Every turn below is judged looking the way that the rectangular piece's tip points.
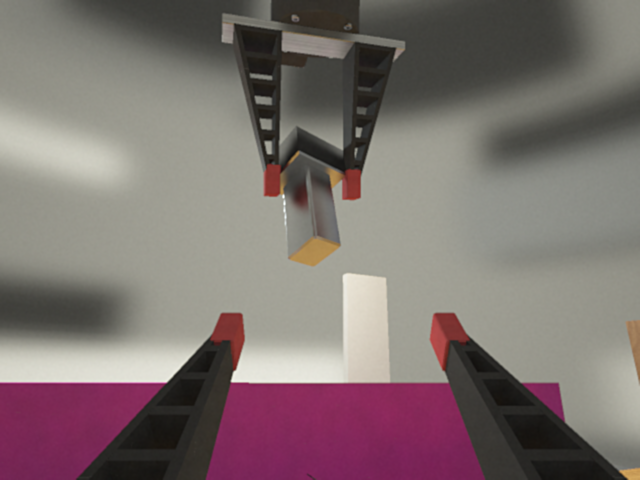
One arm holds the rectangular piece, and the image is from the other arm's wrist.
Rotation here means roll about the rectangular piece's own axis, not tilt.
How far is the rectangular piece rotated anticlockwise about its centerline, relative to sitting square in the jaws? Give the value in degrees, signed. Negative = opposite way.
25.1
